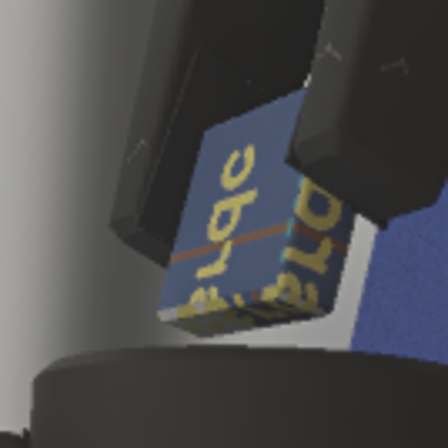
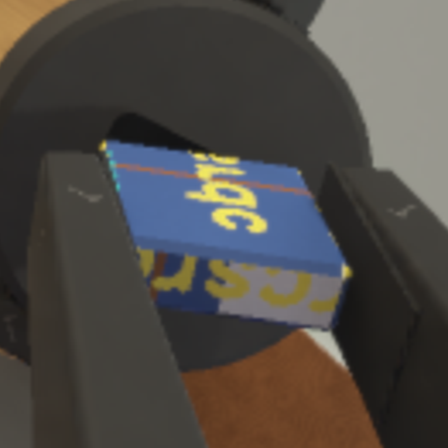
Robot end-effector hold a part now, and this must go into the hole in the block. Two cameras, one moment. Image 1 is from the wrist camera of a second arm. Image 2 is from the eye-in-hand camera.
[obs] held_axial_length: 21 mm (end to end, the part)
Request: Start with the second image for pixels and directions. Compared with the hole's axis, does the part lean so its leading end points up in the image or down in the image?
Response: up

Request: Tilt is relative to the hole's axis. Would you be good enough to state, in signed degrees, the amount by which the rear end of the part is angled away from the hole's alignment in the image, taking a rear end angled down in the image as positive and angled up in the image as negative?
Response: +13°

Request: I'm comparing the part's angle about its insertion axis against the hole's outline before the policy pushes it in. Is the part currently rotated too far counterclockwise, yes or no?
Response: Yes.

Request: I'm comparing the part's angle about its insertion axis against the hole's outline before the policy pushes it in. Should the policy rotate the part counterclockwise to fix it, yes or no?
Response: No.

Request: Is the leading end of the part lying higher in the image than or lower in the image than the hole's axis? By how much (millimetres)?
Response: higher, 2.2 mm

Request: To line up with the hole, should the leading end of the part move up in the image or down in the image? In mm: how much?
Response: down, 2.2 mm

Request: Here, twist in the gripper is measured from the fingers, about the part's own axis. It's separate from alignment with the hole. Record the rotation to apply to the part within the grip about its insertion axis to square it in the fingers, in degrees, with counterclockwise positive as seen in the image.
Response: +3°

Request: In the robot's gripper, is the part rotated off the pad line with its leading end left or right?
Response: right
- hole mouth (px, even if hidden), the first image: (241, 379)
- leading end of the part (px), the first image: (237, 319)
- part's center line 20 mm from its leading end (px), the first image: (288, 121)
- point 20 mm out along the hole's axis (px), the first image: (250, 169)
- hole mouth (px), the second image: (195, 190)
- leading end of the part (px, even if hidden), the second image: (193, 180)
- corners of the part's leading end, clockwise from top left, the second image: (107, 145), (289, 171), (277, 215), (98, 189)
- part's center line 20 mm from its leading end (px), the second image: (228, 283)
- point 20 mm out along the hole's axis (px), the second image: (244, 242)
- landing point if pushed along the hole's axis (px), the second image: (182, 169)
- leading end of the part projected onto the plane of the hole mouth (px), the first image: (234, 375)
